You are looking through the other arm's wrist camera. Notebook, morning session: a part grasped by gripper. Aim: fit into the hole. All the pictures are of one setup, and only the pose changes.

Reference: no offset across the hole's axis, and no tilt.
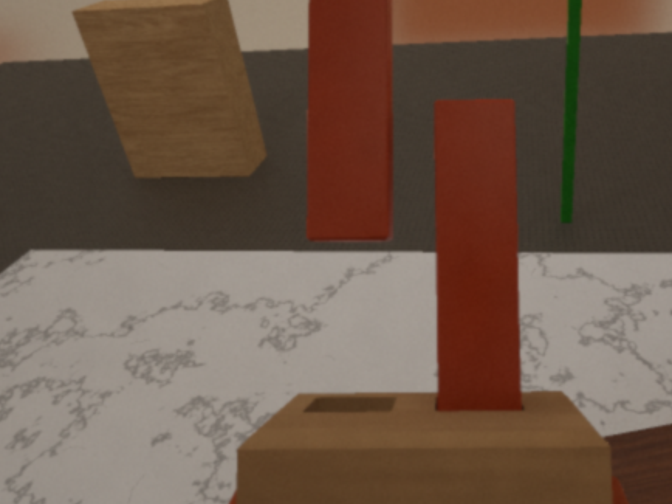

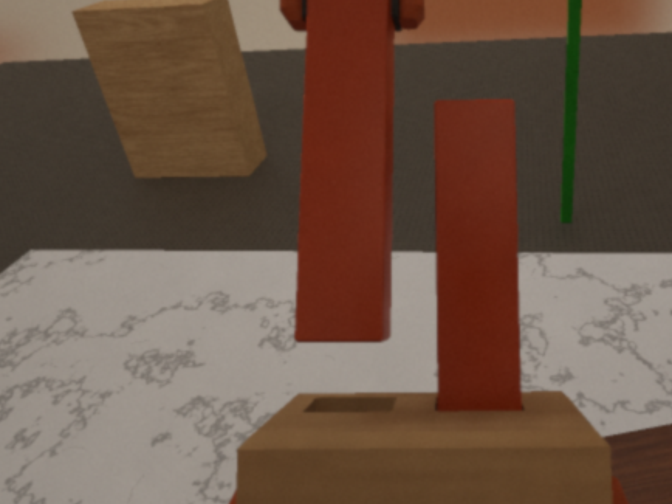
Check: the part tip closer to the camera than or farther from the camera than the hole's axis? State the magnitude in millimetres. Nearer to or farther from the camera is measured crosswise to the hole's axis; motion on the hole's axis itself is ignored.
7 mm closer

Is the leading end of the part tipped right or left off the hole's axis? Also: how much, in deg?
1° left
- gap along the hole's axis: 12 mm

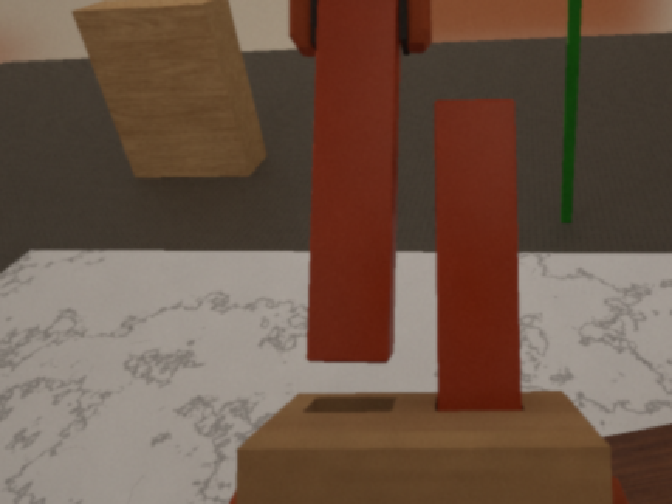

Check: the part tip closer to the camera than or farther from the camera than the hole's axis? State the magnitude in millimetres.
0 mm

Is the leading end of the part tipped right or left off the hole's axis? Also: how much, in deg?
2° left
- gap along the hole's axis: 8 mm

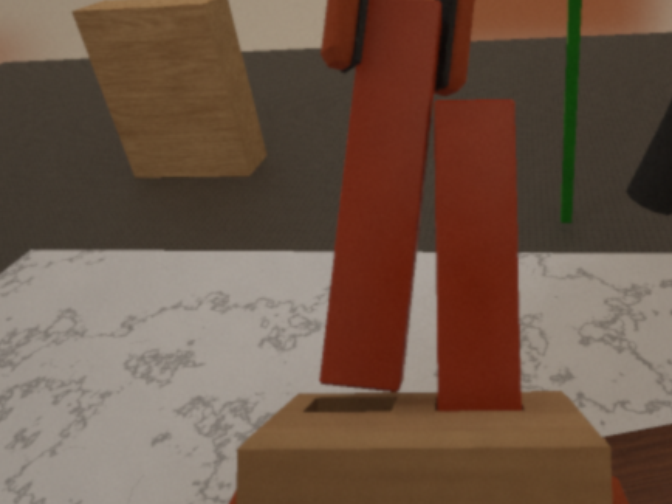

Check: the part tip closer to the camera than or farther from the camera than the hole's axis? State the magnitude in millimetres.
2 mm farther

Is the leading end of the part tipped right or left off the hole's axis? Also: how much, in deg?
6° left
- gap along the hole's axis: 3 mm

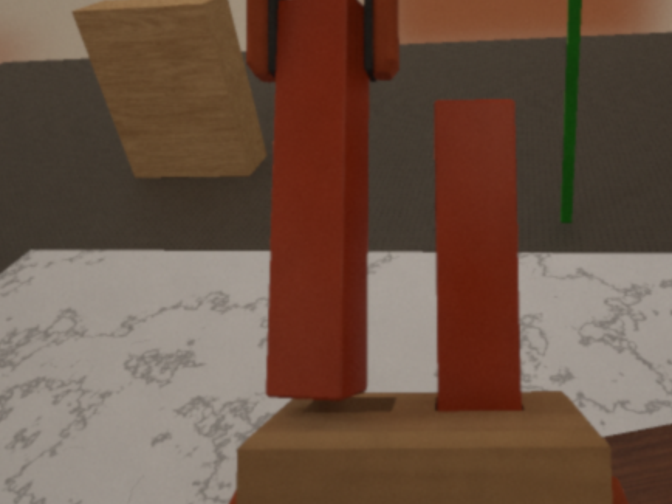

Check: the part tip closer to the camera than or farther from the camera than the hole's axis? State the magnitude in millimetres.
4 mm closer

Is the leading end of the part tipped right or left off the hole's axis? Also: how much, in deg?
1° left
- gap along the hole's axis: 3 mm

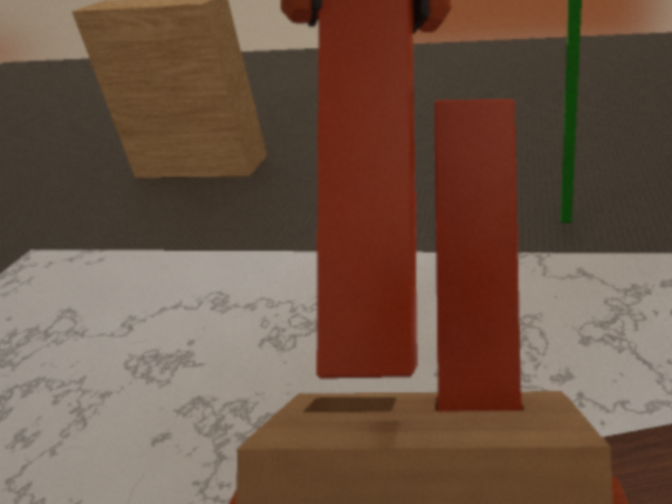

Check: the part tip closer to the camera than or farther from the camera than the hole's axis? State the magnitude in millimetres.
16 mm closer

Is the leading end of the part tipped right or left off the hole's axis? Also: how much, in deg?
0°
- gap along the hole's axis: 8 mm

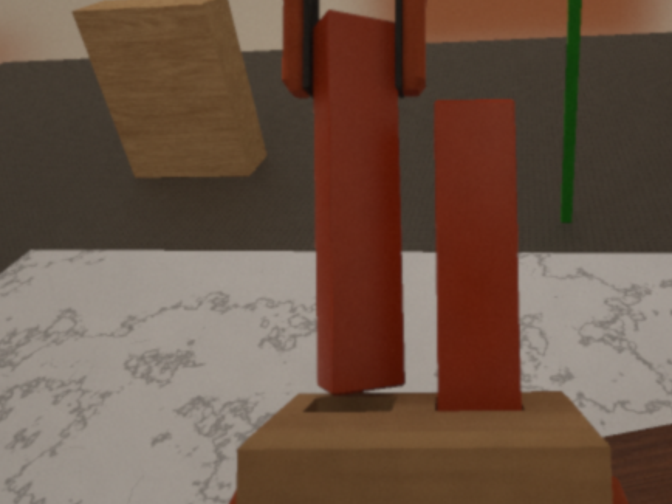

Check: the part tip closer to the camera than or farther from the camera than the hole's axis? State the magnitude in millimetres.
6 mm farther

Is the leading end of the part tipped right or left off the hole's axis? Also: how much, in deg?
1° right
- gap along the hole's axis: 2 mm

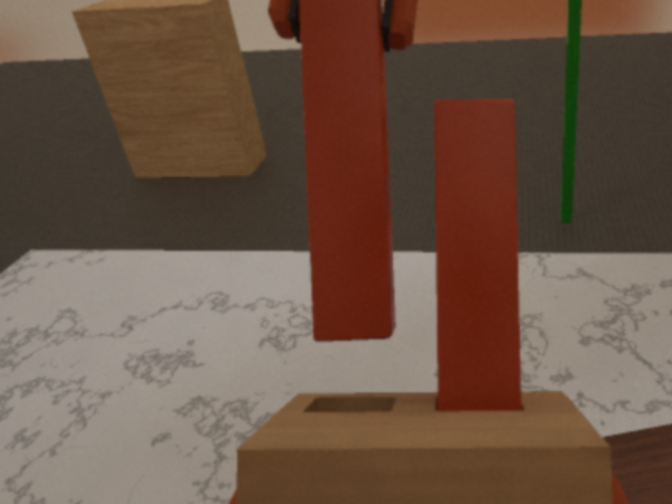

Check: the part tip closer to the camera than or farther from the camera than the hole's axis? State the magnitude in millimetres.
5 mm farther

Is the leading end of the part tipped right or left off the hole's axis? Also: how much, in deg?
2° right
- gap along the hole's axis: 11 mm
